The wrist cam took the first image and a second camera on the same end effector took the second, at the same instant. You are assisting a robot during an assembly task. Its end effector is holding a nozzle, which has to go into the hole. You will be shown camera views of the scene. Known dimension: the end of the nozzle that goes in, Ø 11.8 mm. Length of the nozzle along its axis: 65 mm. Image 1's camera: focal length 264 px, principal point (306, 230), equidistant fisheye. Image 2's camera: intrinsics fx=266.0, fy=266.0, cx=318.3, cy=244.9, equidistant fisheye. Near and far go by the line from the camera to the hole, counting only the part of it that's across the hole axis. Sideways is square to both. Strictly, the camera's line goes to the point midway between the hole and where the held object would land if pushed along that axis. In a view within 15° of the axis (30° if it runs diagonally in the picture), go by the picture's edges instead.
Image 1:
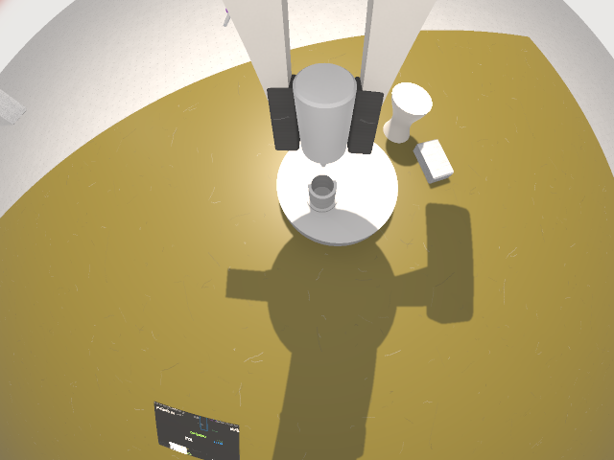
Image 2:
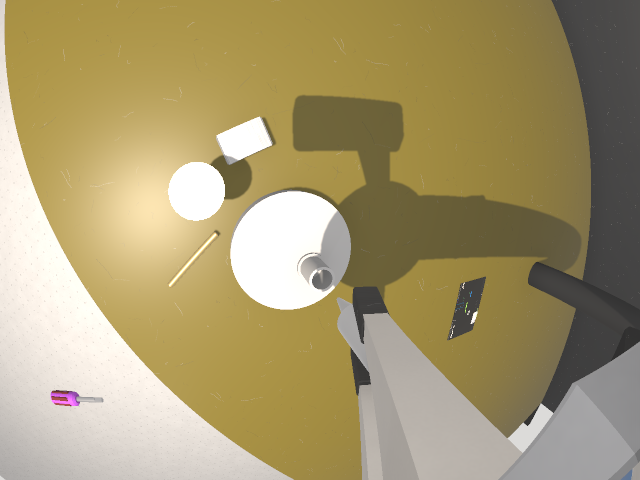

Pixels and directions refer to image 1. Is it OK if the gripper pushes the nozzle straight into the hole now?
Yes. It's lined up and straight, so slide it straight in.
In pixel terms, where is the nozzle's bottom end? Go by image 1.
(323, 165)
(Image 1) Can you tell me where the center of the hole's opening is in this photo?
(322, 185)
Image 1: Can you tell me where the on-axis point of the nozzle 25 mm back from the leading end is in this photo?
(323, 142)
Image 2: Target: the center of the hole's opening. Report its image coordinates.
(322, 279)
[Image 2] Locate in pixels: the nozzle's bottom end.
(338, 299)
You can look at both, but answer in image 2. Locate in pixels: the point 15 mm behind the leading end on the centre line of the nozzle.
(349, 311)
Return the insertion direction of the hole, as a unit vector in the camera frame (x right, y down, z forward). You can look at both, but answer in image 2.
[-0.31, -0.27, 0.91]
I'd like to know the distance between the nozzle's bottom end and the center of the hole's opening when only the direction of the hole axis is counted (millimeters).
30
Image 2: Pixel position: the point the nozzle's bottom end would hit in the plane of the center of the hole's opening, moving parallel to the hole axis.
(321, 279)
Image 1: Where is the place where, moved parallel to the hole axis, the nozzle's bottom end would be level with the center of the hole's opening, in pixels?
(322, 184)
